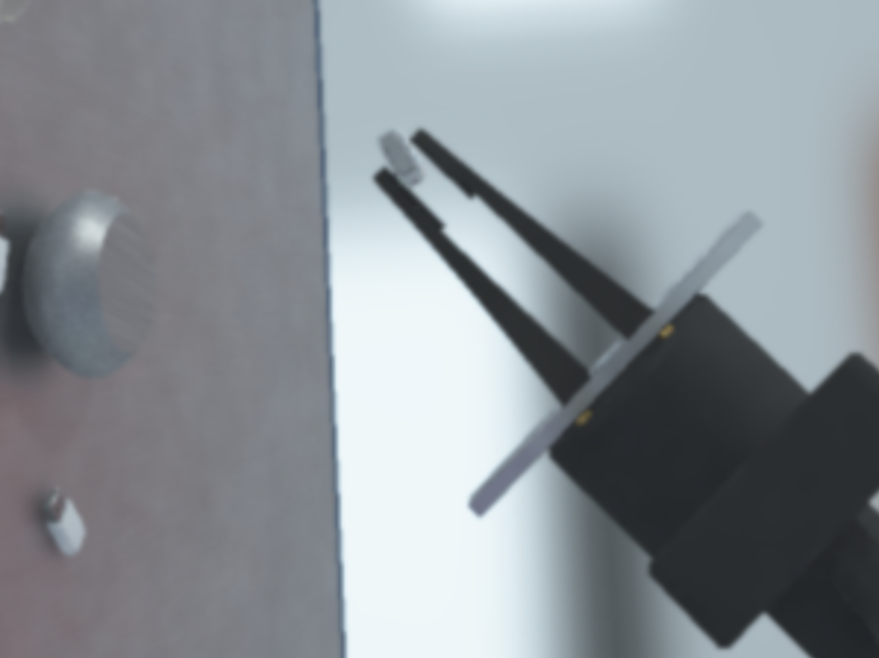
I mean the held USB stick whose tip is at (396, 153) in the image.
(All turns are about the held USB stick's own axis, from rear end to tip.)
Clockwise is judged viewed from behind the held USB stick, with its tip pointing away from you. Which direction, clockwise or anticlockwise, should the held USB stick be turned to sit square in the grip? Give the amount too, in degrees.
16° clockwise
